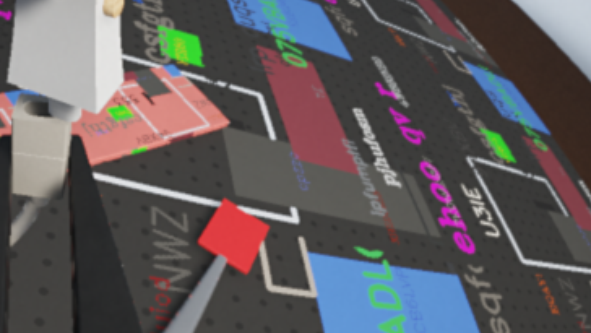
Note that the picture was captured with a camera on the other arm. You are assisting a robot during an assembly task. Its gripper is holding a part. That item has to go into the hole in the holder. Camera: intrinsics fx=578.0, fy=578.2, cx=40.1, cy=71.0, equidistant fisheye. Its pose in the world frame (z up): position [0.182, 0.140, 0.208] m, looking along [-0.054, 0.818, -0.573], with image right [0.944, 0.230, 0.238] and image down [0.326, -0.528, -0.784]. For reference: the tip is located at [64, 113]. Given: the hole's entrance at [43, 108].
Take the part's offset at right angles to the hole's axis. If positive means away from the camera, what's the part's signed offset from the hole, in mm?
-1.9 mm
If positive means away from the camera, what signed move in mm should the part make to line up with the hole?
+1.9 mm
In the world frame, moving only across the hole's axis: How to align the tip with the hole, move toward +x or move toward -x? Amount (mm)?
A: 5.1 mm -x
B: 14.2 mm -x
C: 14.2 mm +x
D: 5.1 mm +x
A
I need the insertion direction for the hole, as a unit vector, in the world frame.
[0.21, 0.00, -0.98]
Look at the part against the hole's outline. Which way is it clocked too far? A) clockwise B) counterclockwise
A
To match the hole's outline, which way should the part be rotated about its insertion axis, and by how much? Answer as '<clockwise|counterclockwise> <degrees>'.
counterclockwise 21.2
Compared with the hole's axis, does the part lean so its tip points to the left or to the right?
Right
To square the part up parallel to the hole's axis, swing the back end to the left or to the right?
Right
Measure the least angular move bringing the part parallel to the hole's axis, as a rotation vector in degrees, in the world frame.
[-3, 1, -1]
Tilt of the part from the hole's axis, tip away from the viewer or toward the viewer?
Away
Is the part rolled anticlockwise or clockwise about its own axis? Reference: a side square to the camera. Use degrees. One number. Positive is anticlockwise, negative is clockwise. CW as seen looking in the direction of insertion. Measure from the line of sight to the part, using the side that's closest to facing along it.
-27.8
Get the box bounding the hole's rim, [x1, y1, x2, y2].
[24, 100, 62, 116]
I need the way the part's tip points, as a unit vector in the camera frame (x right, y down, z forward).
[0.00, 0.81, 0.58]
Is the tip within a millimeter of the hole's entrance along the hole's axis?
Yes
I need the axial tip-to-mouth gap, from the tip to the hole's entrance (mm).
0.3 mm
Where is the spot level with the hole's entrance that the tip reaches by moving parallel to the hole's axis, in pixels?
[64, 114]
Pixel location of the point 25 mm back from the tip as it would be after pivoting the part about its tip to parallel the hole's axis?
[71, 15]
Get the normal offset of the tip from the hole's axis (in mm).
5.3 mm
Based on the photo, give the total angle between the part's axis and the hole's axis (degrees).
3.1°
